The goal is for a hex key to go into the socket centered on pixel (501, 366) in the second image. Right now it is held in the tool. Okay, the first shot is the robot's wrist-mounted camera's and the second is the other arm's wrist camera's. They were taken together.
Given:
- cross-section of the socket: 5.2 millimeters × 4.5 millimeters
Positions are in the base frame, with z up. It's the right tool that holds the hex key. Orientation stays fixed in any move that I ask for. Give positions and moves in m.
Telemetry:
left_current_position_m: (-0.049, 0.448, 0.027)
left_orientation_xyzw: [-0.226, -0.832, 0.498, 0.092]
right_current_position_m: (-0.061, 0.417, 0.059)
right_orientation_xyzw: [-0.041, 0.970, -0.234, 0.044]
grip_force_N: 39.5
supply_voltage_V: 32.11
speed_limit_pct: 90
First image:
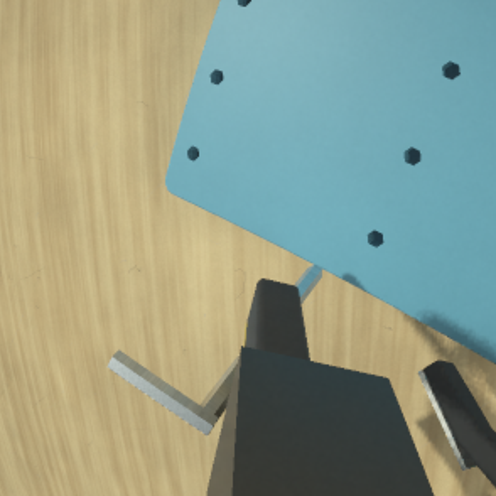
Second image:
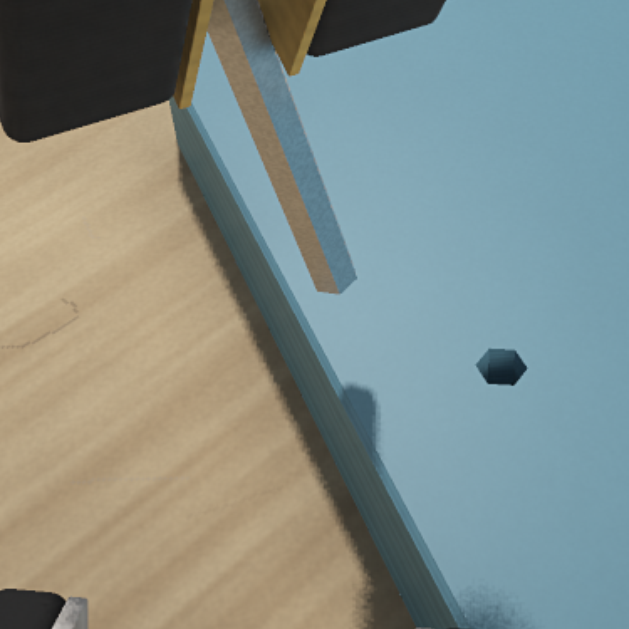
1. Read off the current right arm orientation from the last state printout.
[-0.041, 0.970, -0.234, 0.044]
